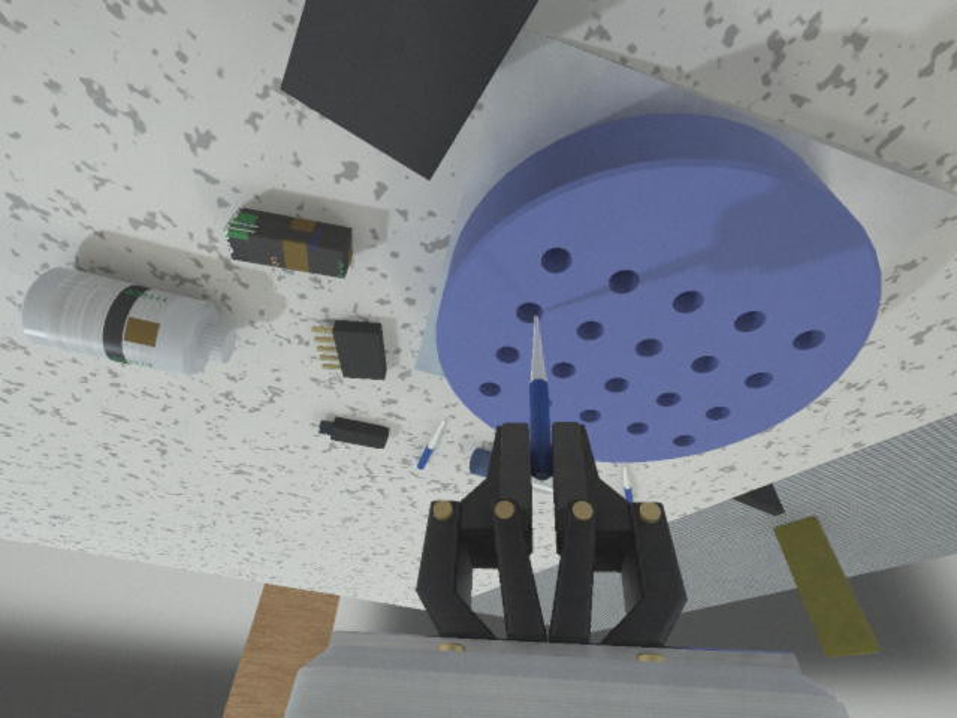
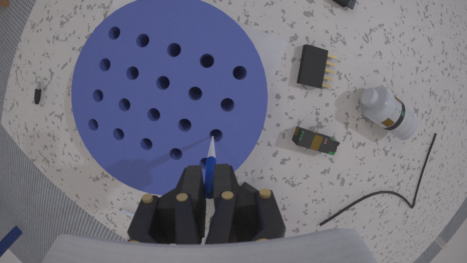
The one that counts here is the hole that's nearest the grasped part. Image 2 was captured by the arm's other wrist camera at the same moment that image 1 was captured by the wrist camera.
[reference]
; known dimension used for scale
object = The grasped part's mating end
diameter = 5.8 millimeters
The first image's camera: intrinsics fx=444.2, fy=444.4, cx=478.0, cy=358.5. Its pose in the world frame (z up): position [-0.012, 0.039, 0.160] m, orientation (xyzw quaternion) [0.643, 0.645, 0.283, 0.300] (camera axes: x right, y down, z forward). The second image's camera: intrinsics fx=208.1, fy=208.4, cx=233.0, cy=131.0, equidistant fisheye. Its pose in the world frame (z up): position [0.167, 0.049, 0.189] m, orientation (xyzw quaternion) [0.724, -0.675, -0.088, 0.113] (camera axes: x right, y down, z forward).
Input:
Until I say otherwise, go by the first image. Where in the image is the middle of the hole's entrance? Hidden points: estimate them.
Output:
(529, 313)
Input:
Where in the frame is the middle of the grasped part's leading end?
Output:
(536, 316)
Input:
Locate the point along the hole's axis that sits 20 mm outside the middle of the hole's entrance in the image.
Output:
(528, 347)
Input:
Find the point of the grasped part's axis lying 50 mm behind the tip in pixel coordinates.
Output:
(539, 410)
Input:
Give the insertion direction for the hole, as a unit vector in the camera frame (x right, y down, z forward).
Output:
[0.10, -0.73, 0.67]
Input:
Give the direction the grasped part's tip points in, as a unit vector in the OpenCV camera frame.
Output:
[0.07, -0.68, 0.73]
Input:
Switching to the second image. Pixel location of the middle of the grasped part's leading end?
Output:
(212, 136)
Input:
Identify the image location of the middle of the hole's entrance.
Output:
(216, 135)
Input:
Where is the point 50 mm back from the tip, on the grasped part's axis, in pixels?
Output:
(210, 169)
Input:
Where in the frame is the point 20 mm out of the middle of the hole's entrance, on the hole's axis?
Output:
(216, 144)
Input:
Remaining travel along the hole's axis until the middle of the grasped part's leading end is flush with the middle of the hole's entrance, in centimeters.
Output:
0.26 cm
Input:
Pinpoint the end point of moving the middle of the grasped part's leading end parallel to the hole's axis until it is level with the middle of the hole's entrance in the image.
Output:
(212, 135)
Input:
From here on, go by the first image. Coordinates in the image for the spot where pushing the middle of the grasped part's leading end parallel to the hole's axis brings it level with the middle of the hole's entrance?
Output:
(536, 312)
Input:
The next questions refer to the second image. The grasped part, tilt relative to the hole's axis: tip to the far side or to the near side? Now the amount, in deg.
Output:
Near side, 4.0°
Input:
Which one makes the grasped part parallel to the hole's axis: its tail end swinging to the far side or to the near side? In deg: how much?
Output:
Near side, 4.0°
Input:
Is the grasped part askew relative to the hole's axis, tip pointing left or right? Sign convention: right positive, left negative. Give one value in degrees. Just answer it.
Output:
+2.1
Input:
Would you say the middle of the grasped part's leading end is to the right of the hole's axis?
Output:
No
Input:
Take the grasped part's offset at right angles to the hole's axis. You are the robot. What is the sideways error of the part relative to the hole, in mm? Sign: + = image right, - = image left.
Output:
-2.8 mm
